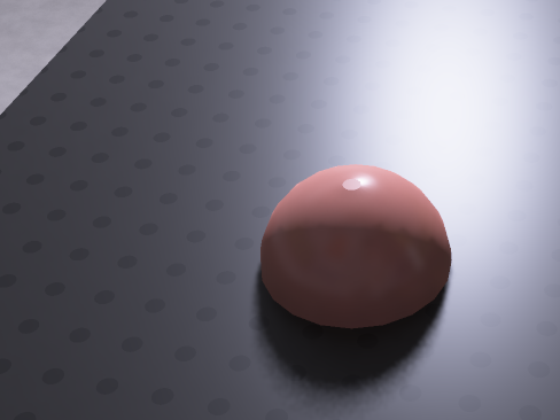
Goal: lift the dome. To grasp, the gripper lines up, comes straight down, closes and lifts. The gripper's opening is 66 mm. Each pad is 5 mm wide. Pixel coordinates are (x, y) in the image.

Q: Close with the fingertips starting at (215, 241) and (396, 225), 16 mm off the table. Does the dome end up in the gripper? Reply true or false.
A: false
